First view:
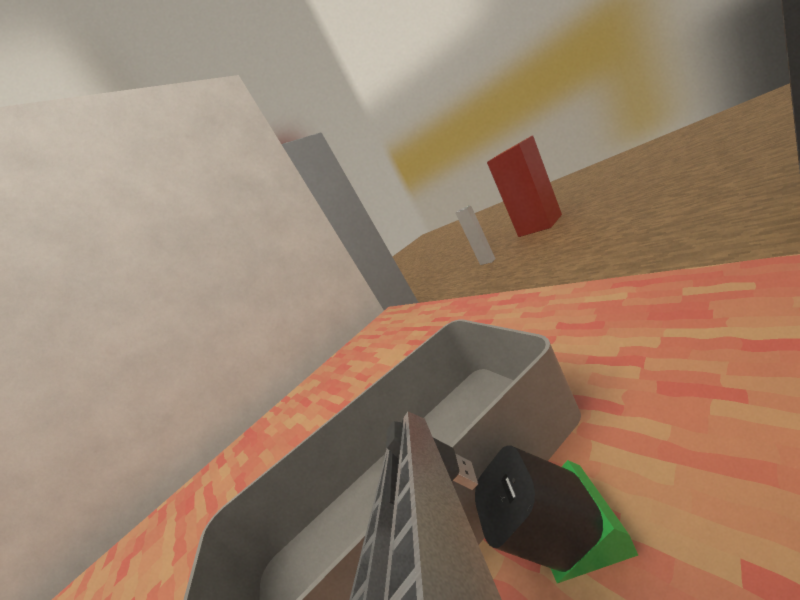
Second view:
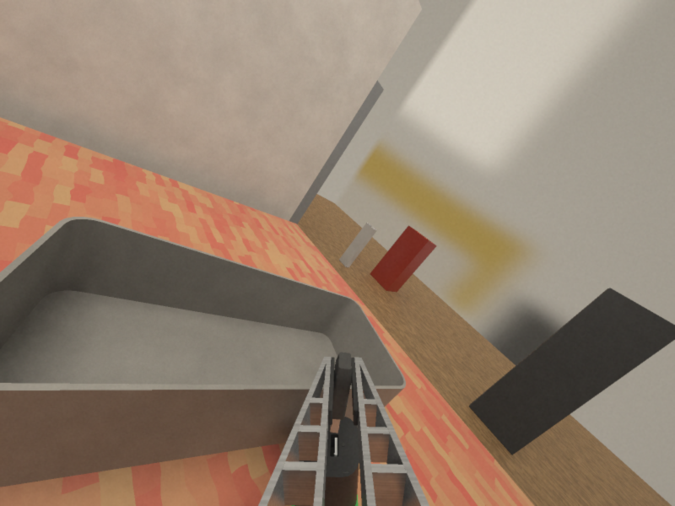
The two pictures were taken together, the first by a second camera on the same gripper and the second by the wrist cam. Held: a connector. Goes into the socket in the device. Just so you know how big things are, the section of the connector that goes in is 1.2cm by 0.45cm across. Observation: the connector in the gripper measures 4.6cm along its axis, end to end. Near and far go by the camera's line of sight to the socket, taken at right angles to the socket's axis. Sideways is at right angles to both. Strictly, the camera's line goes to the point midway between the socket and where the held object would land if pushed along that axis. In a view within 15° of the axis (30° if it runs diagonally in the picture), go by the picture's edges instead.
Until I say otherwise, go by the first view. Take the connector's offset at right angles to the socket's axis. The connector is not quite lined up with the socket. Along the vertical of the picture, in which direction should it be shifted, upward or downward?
Upward

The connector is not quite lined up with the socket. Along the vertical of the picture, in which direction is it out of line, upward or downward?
Downward

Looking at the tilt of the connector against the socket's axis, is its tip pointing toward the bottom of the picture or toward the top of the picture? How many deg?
Down, 4 deg

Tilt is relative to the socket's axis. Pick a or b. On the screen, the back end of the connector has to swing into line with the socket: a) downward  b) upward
a

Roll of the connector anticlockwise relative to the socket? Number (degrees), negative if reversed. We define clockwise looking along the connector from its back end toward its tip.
0

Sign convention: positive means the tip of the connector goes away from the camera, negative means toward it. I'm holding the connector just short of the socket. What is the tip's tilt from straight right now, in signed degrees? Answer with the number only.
5
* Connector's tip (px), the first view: (472,475)
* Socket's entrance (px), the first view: (508,487)
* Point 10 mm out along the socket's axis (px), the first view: (490,481)
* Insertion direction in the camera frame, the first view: [0.89, 0.43, 0.15]
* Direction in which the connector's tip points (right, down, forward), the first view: [0.83, 0.52, 0.19]
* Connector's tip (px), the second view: (334,422)
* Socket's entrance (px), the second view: (334,445)
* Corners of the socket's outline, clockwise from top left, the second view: (330,434), (338,434), (338,456), (329,456)
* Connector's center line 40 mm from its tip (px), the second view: (343,369)
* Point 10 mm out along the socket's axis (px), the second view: (334,433)
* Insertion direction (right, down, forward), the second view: [-0.02, 0.95, 0.32]
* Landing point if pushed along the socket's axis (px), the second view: (333,446)
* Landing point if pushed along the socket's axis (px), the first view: (508,489)

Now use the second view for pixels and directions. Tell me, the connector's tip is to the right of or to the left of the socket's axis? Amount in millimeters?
0 mm
